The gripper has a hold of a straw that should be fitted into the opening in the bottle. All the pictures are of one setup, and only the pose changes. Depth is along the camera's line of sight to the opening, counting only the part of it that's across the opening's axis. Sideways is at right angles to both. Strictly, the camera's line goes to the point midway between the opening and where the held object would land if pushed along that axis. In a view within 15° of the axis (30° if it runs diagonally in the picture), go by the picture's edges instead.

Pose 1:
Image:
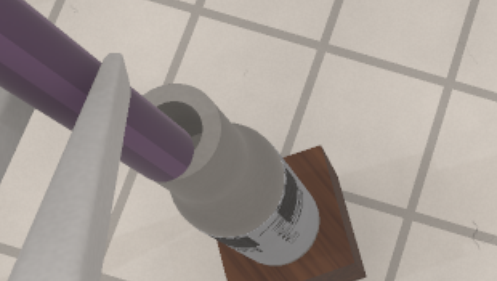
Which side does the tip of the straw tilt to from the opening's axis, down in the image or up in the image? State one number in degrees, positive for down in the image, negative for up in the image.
3.2
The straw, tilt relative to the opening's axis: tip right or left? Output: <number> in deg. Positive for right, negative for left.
5.8
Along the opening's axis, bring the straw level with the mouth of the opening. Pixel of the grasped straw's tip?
[170, 156]
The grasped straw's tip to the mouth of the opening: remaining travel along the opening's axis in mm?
4 mm

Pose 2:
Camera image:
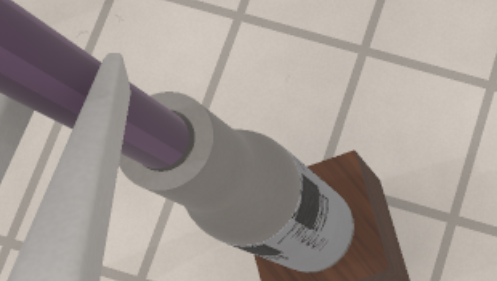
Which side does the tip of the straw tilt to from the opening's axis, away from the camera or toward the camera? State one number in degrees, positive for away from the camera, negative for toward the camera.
0.0
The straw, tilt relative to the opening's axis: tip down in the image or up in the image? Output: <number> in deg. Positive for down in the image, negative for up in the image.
0.0
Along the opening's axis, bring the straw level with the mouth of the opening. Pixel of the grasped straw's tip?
[162, 141]
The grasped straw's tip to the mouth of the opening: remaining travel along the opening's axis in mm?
1 mm

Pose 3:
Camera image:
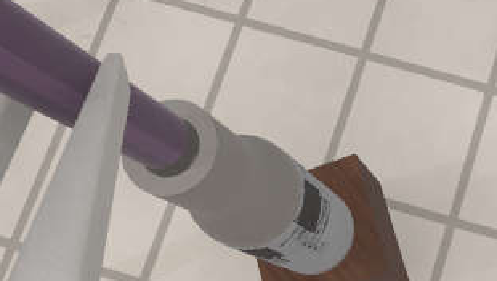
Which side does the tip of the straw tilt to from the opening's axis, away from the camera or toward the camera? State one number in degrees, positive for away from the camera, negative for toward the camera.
0.0
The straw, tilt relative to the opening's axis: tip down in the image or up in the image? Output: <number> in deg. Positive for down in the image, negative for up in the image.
0.0
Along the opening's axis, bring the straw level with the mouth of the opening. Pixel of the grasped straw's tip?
[170, 146]
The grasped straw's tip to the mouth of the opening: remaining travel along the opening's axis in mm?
6 mm

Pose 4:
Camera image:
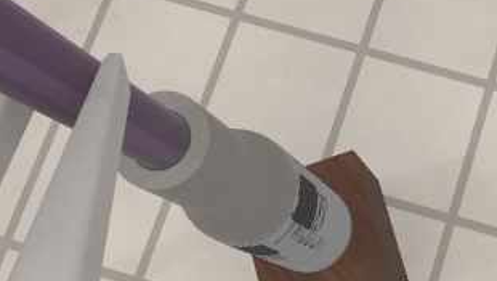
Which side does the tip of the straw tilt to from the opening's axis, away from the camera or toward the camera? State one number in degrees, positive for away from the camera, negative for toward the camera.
0.0
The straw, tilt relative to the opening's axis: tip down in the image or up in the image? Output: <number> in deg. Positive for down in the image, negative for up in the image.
0.0
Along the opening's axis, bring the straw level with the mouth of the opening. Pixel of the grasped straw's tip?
[160, 139]
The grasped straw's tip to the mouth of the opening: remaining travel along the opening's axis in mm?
0 mm

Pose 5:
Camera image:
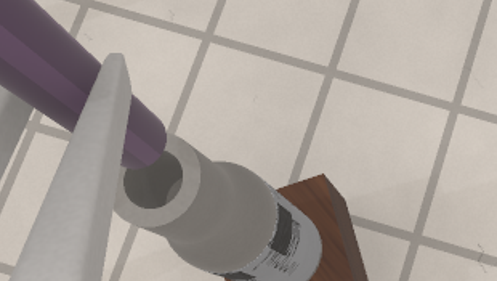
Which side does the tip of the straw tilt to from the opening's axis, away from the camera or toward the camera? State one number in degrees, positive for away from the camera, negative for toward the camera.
2.3
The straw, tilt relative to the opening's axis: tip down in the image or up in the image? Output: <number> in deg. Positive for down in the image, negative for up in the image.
1.4
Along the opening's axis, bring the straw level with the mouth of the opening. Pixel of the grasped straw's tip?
[157, 153]
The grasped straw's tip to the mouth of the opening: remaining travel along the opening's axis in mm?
13 mm

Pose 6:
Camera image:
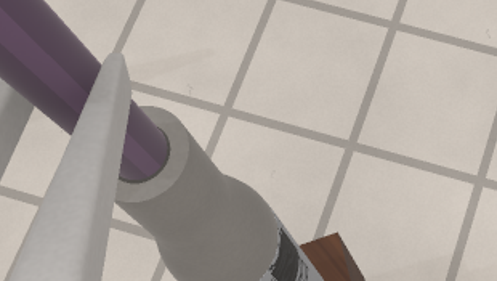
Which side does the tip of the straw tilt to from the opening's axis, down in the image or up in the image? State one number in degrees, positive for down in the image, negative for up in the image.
-5.2
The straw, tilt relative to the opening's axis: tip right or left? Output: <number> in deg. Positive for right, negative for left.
-4.7
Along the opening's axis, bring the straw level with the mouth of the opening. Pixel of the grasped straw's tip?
[140, 153]
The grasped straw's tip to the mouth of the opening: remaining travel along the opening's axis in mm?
1 mm

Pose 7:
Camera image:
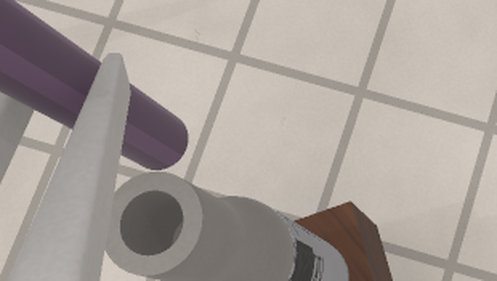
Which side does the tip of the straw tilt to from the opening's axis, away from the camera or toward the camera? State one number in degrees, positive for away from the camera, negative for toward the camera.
0.0
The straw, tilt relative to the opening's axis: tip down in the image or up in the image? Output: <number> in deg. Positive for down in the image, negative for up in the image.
0.0
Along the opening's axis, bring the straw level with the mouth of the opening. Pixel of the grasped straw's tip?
[160, 141]
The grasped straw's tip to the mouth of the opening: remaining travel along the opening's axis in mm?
0 mm

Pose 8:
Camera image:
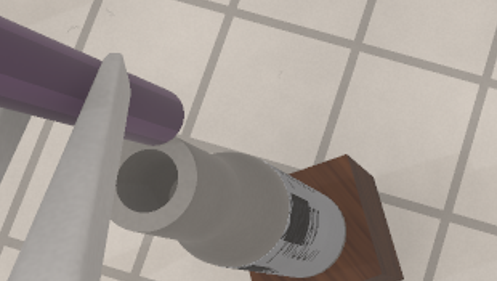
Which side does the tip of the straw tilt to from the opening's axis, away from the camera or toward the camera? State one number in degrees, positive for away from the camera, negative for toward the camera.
2.7
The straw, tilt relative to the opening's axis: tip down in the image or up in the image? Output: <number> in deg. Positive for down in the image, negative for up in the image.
-2.5
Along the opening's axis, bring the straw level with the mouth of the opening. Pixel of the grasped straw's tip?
[156, 117]
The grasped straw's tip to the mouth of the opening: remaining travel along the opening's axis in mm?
0 mm
